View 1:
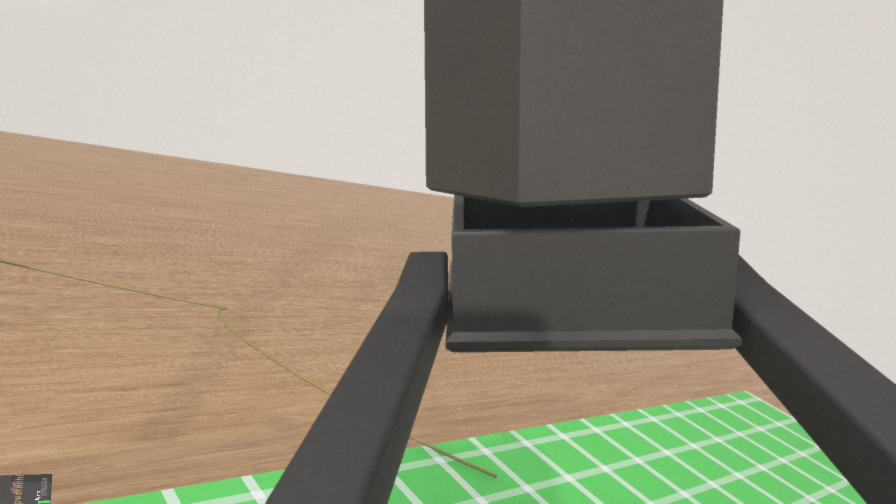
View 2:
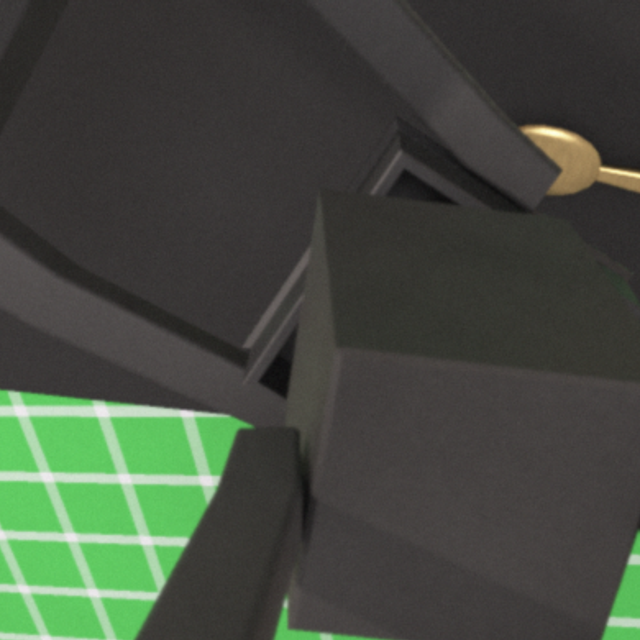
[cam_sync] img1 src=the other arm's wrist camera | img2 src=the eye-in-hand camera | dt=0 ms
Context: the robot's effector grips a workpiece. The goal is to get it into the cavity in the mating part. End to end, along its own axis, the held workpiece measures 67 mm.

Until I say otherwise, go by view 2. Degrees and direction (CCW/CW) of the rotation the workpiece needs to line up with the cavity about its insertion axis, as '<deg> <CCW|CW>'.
25 CW
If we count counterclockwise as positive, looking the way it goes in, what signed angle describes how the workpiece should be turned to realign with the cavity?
-25°
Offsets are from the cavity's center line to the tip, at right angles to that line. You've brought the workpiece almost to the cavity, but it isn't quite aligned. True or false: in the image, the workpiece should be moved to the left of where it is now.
False
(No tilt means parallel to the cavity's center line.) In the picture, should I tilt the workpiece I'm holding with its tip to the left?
No
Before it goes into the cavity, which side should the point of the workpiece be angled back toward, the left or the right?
It should be angled back toward the right.
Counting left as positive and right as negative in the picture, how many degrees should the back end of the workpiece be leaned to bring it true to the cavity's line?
4°
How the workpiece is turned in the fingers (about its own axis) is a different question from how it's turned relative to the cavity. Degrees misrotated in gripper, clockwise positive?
+8°
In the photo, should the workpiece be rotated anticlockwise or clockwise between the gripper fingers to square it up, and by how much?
It should be rotated 8° anticlockwise between the fingers.
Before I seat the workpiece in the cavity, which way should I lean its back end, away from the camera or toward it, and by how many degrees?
Toward the camera, by 4 degrees.
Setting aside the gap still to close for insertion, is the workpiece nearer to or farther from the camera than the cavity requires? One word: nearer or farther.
nearer
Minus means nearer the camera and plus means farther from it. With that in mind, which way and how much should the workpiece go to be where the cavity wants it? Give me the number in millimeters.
+8.1 mm
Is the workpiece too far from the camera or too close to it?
Too close to the camera, by 8.1 mm.
